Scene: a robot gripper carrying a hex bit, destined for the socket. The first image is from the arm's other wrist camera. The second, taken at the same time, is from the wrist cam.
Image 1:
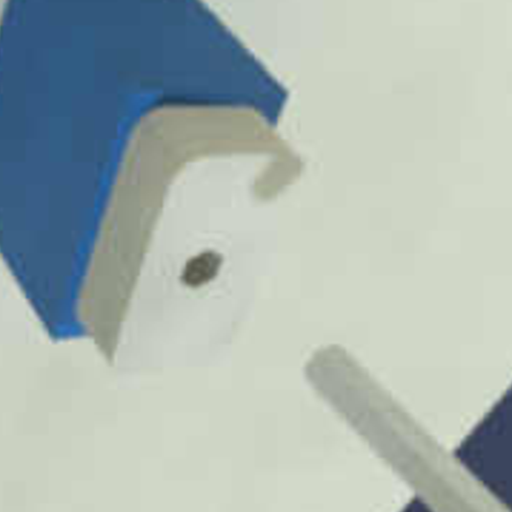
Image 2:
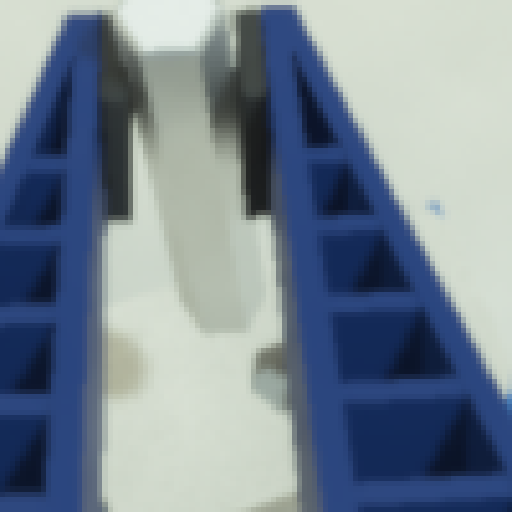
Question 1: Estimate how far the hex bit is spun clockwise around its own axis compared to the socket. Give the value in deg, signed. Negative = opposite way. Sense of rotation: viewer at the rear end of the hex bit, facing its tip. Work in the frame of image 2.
18

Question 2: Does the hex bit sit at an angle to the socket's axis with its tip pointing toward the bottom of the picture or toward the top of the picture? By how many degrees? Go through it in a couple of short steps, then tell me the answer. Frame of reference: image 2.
Tip at (223, 299)
50 mm back along its center line: (186, 110)
If it were straight, that would be at (220, 136)
The difference has a component of 26.8 px toward the top of the picture
At about 10.63 px/mm, that's 26.8 / 10.63 = 2.5 mm
Its rear end leans asin(2.5 / 50) = 3° that way, so its tip points toward the bottom of the picture
So: Down, 3°

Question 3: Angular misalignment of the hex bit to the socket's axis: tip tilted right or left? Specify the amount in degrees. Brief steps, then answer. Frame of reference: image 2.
Tip at (223, 299)
50 mm back along its center line: (186, 110)
If it were straight, that would be at (220, 136)
The difference has a component of 33.9 px left
At about 11.45 px/mm, that's 33.9 / 11.45 = 3.0 mm
Its rear end leans asin(3.0 / 50) = 3° that way, so its tip points right
So: Right, 3°

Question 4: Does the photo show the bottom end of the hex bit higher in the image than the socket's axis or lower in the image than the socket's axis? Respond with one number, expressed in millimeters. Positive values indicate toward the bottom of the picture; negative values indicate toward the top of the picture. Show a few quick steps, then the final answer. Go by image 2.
Tip at (223, 299), socket at (286, 375)
Gap along the axis ≈ 35.5 mm
Pushed straight in, it lands at (225, 382)
Its miss has a component of 7.5 px toward the bottom of the picture
Scale that way ≈ 7.85 px/mm
Offset = 7.5 / 7.85 = 1.0 mm
So: 1.0
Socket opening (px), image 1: (201, 269)
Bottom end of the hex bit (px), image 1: (322, 362)
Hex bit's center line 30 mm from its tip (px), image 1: (434, 475)
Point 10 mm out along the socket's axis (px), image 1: (227, 302)
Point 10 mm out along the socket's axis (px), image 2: (288, 354)
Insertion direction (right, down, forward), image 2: [-0.02, 0.53, 0.85]
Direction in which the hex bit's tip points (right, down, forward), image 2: [0.03, 0.57, 0.82]
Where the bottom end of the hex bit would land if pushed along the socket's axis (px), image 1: (221, 238)
